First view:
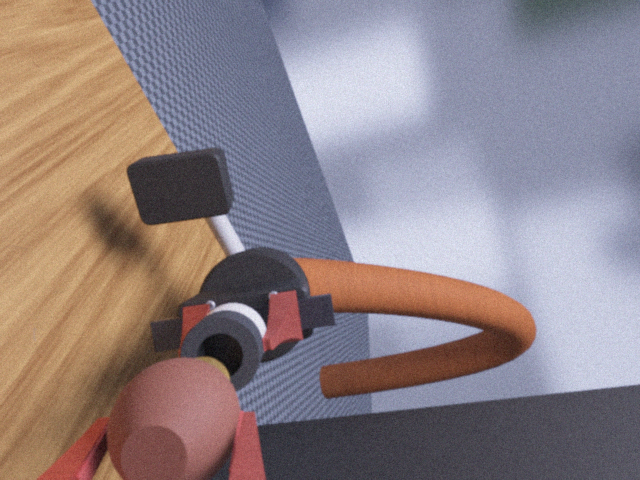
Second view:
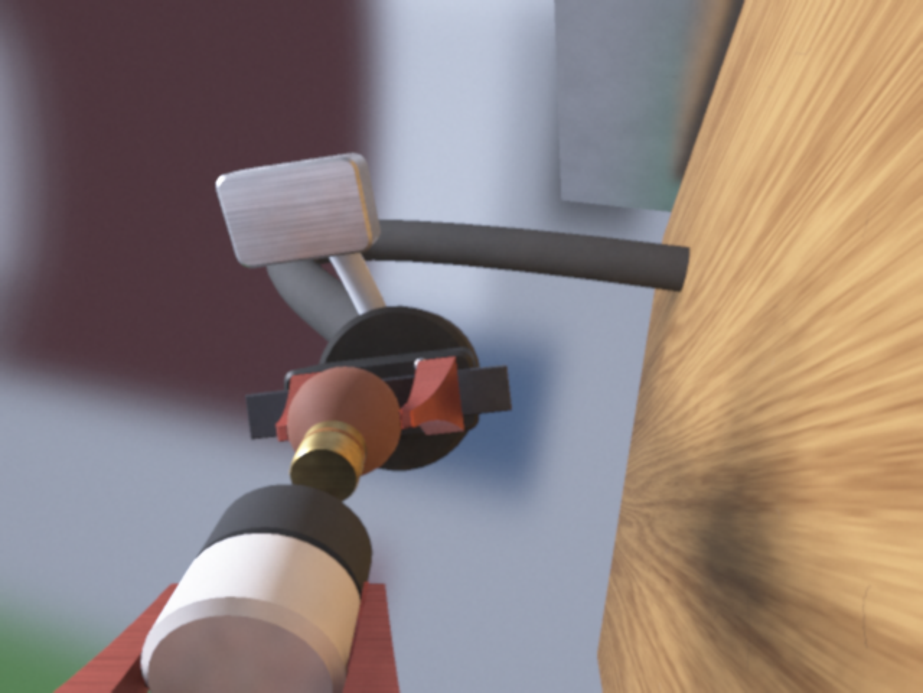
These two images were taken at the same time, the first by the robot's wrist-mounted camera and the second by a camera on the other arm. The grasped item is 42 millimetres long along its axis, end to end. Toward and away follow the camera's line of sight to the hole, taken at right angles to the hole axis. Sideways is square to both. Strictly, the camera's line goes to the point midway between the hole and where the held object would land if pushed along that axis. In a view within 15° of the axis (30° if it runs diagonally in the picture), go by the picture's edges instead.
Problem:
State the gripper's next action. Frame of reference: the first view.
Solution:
It's lined up and straight, so slide it straight in.

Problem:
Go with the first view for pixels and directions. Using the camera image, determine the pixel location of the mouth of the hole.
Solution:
[220, 356]

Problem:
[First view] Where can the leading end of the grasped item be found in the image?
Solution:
[204, 381]

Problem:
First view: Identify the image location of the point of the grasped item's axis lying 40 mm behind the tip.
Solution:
[158, 451]

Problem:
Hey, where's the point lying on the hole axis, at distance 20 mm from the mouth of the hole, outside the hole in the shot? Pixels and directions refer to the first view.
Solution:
[207, 375]

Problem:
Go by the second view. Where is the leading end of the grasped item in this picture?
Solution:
[323, 477]

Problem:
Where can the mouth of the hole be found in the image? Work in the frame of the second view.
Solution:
[294, 549]

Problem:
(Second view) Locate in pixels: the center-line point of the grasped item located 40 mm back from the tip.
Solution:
[353, 401]

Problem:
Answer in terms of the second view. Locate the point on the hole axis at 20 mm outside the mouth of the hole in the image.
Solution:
[318, 488]

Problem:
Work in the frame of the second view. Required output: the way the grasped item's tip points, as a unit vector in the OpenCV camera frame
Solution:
[0.00, 0.36, -0.93]

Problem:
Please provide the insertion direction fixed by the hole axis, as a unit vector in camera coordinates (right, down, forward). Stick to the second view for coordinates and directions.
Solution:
[0.00, 0.36, -0.93]

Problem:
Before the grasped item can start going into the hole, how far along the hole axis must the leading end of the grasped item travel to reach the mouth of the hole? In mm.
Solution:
25 mm

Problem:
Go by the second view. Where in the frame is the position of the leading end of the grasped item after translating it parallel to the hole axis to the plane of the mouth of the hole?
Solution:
[294, 551]

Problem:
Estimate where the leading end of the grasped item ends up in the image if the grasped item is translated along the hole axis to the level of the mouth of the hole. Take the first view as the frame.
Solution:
[220, 357]
